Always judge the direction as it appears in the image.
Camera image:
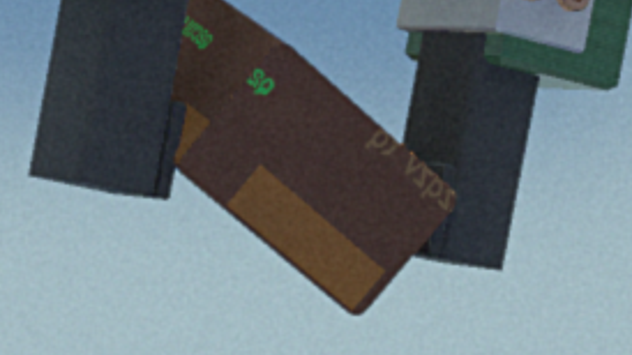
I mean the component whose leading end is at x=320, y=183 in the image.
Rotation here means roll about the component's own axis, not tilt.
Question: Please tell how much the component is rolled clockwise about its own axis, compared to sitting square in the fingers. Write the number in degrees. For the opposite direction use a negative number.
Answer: 24
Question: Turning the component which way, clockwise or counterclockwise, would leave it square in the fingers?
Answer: counterclockwise
